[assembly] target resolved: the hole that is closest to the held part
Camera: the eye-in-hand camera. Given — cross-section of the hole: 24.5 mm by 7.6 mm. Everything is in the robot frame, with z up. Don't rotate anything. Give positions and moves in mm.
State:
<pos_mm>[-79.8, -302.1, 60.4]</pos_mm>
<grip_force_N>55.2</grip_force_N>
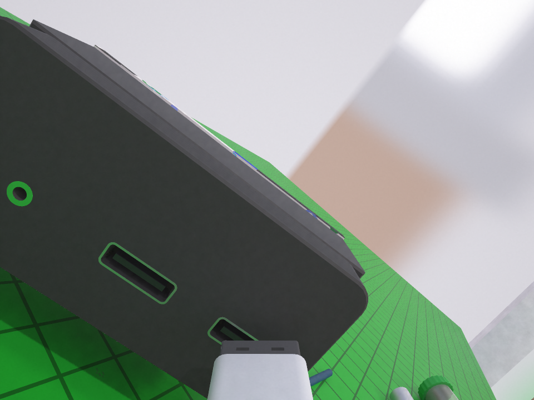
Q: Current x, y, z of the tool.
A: [-79.8, -302.1, 60.4]
